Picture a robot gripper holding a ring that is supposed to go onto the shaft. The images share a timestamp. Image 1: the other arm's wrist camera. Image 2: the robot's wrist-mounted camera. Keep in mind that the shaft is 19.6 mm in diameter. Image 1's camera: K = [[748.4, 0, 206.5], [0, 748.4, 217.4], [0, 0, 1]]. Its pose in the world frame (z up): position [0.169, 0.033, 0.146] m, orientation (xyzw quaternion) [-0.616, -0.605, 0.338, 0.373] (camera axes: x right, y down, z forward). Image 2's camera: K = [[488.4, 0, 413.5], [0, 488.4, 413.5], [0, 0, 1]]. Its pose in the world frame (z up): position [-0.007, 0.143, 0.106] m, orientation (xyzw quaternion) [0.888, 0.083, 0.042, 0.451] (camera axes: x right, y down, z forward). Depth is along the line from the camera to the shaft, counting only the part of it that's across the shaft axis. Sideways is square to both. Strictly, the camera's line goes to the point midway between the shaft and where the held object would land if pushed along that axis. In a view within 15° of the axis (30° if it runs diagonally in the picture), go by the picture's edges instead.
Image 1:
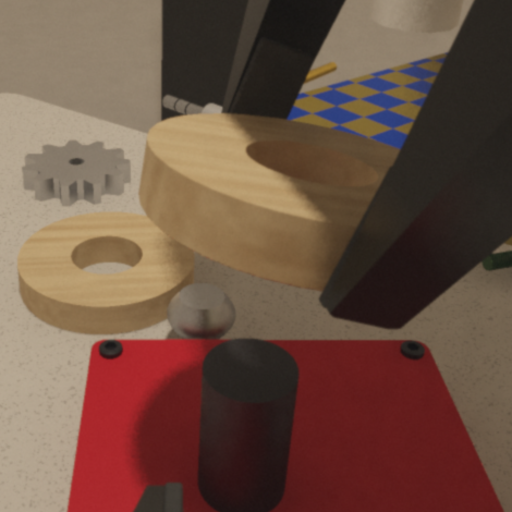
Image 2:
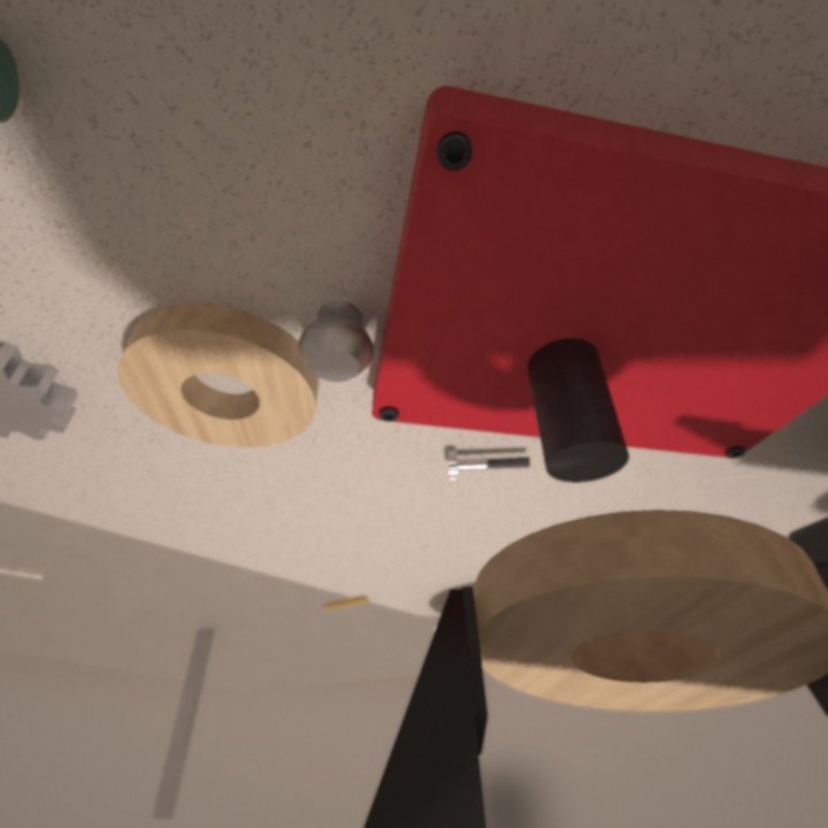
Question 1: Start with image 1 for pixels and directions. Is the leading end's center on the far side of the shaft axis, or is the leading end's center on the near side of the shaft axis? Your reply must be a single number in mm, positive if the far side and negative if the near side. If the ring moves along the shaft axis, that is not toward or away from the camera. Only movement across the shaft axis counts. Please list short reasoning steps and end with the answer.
Image 1: leading end at (298, 218), shaft at (250, 368)
Image 2: leading end at (629, 598), shaft at (586, 463)
Let g be the gap along the axis, d the offset away from image 1's camera, and s the offset to the right in image 1
s ≈ 6.3 mm
In image 1 it looks 27.7 mm out along the axis: 0.76 g + 0.65 d - 0.02 s = 27.7
In image 2 it looks 26.4 mm out along the axis: 0.88 g - 0.32 d - 0.35 s = 26.4
Solving: g = 33.7 mm, d = 3.4 mm
Answer: 3.4
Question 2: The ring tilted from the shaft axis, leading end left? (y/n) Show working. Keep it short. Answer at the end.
Leading end at (298, 218)
10 mm back along its center line: (310, 166)
If it were straight, that would be at (303, 168)
The difference has a component of 6.7 px right
At about 5.69 px/mm, that's 6.7 / 5.69 = 1.2 mm
Its tail end leans asin(1.2 / 10) = 7° that way, so its leading end points left
Answer: yes
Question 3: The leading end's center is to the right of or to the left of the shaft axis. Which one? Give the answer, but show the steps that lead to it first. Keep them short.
Leading end at (298, 218), shaft at (250, 368)
Gap along the axis ≈ 33.7 mm
Pushed straight on, it lands at (282, 361)
Its miss has a component of 31.1 px right
Scale that way ≈ 4.94 px/mm
Offset = 31.1 / 4.94 = 6.3 mm
Answer: right
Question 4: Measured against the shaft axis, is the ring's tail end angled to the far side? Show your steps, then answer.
Leading end at (298, 218)
10 mm back along its center line: (310, 166)
If it were straight, that would be at (303, 168)
The difference has a component of 3.7 px to the far side
At about 2.41 px/mm, that's 3.7 / 2.41 = 1.5 mm
Its tail end leans asin(1.5 / 10) = 9° that way, so its leading end points to the near side
Answer: yes
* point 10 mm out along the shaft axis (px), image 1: (253, 329)
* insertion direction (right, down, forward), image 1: [-0.03, 0.87, 0.49]
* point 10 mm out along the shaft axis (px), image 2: (595, 501)
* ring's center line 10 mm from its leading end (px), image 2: (641, 653)
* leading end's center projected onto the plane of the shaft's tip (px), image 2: (591, 448)
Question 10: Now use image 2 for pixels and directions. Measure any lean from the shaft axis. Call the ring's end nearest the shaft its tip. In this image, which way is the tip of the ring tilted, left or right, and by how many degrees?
Right, 2 degrees
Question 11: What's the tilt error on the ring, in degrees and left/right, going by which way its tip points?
2° right
